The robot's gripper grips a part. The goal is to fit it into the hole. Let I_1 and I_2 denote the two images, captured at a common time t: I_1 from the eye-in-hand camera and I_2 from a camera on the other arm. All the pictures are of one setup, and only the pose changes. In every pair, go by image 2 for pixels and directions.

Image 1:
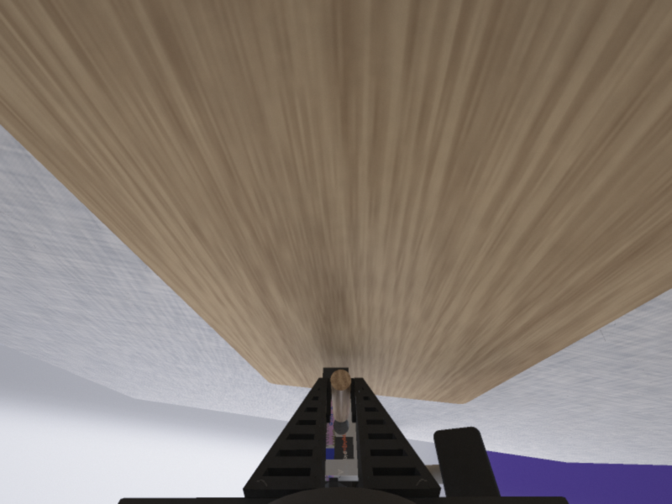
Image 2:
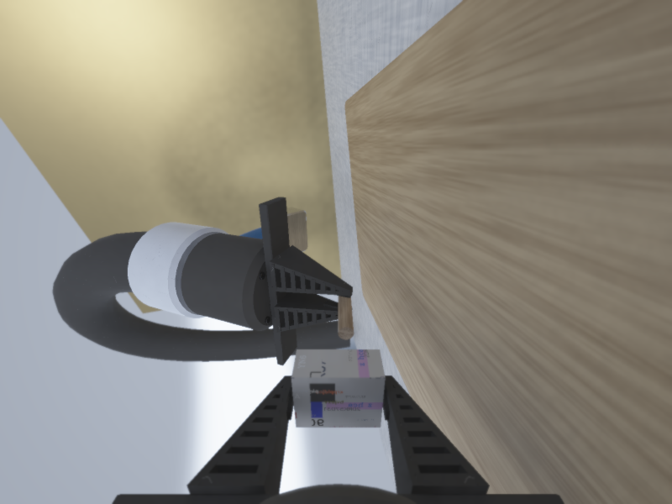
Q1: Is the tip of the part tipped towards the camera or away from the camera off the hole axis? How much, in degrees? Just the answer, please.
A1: 0 degrees
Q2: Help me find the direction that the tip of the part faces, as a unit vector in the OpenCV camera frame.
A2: [0.00, 0.39, -0.92]
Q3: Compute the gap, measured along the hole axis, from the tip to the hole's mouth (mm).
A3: 22.5 mm

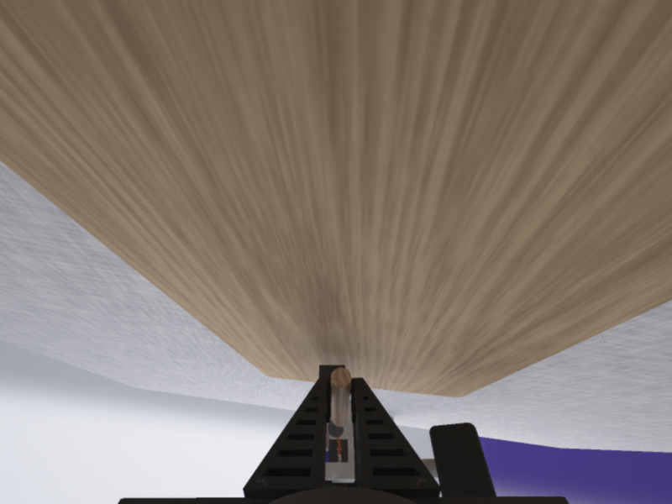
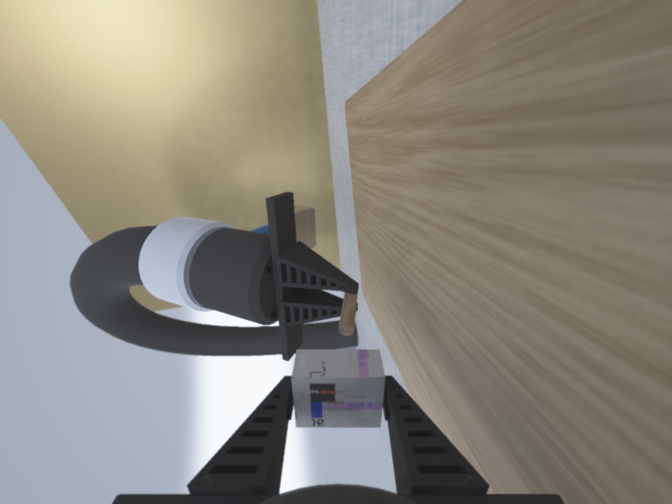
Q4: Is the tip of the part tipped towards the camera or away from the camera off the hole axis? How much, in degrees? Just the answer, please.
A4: away, 1 degree
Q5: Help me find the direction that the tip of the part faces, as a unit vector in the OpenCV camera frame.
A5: [-0.12, 0.41, -0.91]
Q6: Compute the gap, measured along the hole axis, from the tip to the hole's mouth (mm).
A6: 22.4 mm

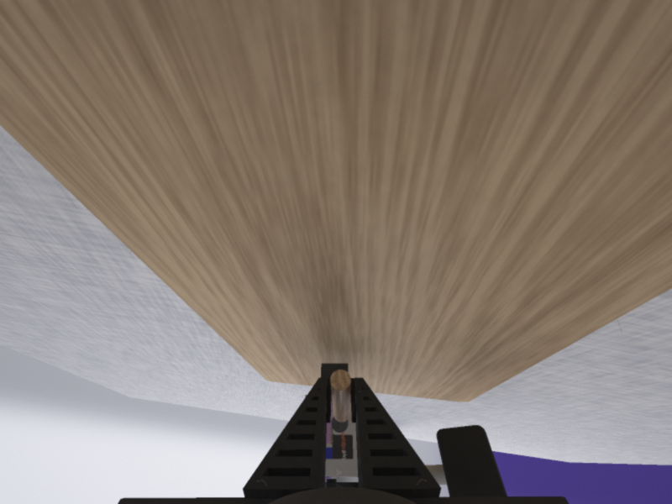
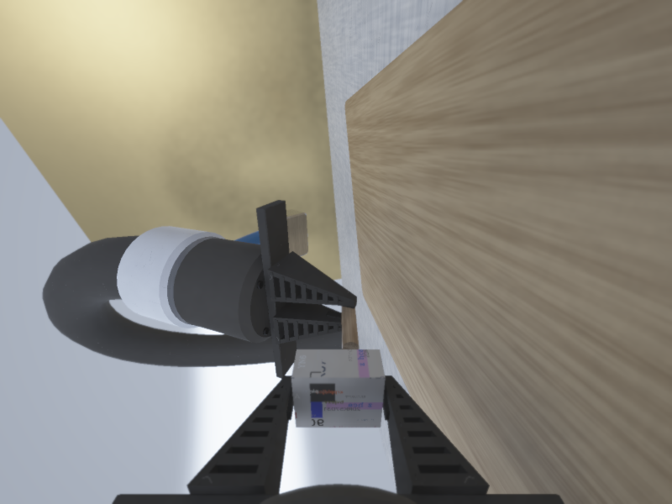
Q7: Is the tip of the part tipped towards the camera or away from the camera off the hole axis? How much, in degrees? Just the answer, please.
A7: 0 degrees
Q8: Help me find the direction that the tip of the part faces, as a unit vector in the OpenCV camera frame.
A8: [0.00, 0.39, -0.92]
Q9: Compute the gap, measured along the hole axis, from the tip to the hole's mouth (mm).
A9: 9.9 mm

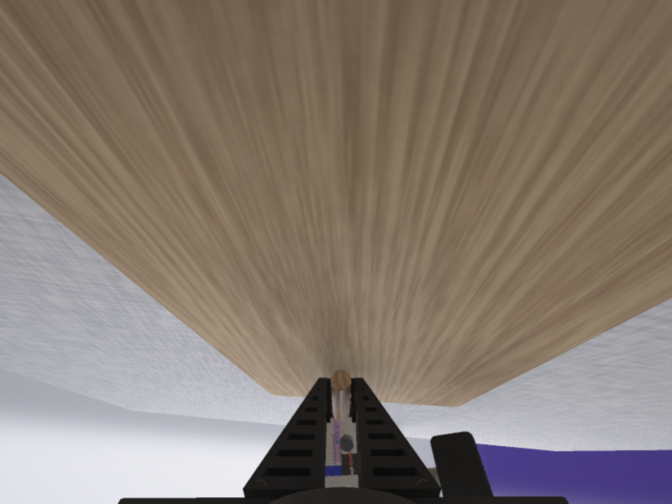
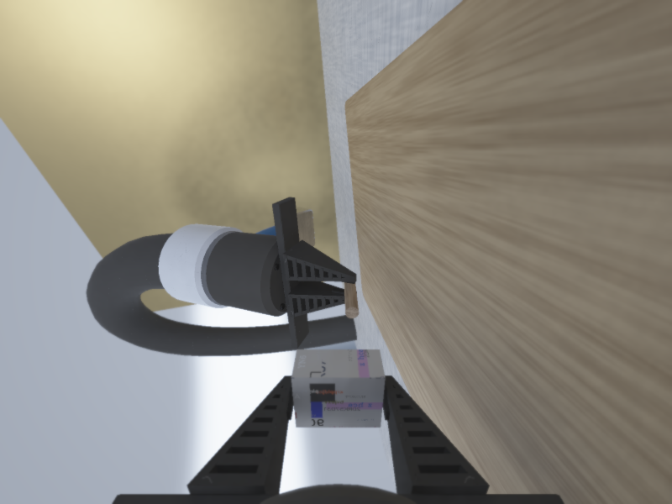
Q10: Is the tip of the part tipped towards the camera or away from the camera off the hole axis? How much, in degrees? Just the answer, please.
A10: 0 degrees
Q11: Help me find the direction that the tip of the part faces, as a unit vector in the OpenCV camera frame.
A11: [0.00, 0.39, -0.92]
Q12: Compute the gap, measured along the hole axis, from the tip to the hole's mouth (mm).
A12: 46.0 mm
